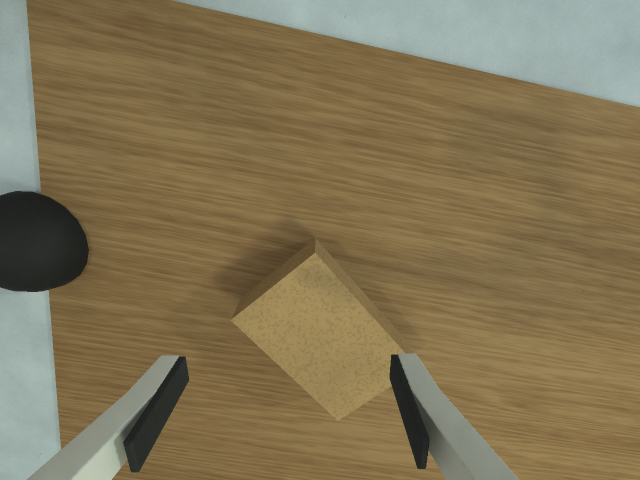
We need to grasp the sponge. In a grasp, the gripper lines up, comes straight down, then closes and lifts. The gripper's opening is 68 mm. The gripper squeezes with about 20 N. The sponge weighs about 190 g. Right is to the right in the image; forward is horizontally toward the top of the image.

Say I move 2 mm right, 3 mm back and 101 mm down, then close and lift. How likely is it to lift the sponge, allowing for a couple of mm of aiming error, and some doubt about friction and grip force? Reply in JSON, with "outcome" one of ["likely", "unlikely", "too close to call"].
{"outcome": "unlikely"}

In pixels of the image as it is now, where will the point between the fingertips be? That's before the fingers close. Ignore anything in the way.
(306, 264)

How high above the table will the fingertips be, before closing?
14 mm
